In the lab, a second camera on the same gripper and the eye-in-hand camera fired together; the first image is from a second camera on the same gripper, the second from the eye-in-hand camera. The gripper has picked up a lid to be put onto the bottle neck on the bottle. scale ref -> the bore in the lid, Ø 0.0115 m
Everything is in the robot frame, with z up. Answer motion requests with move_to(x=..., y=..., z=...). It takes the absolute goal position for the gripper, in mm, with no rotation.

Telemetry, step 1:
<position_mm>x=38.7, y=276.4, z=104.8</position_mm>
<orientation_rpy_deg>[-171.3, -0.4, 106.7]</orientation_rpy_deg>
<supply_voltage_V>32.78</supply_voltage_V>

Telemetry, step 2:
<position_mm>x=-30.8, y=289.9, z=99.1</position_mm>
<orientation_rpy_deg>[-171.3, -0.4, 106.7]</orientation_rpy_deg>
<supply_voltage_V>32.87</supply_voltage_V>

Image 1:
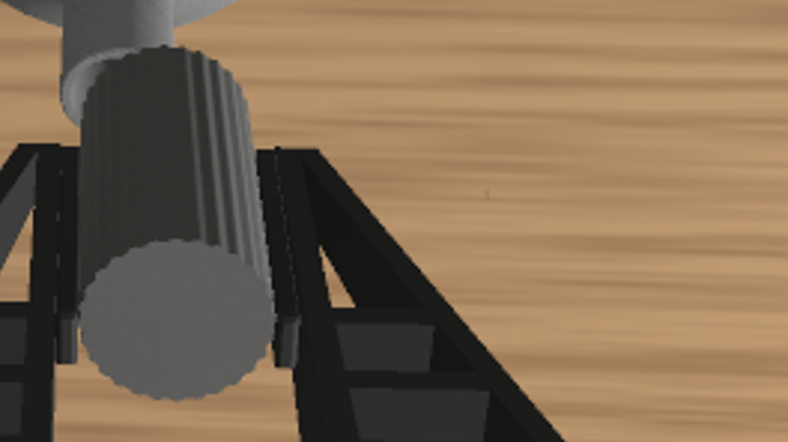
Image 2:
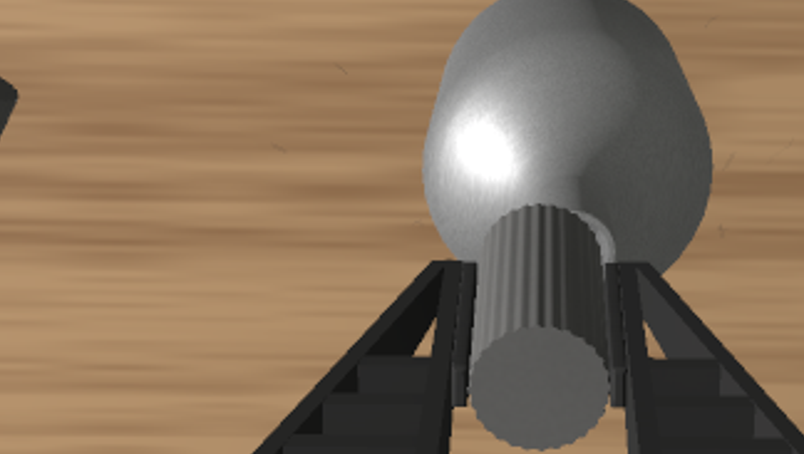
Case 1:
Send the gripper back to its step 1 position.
move_to(x=38.7, y=276.4, z=104.8)
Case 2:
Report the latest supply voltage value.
32.87 V
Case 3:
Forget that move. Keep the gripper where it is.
move_to(x=-30.8, y=289.9, z=99.1)
